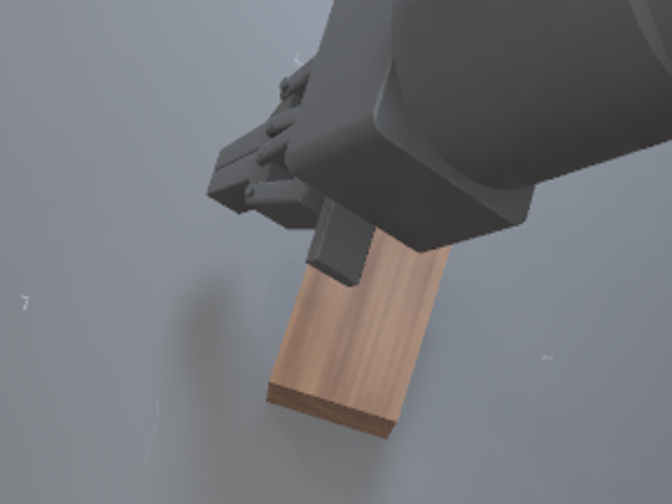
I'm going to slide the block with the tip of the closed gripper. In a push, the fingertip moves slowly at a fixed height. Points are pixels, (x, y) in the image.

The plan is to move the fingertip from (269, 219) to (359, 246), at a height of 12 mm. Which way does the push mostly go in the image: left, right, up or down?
right

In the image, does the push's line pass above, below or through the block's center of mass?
Above it

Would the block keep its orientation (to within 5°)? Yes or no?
No
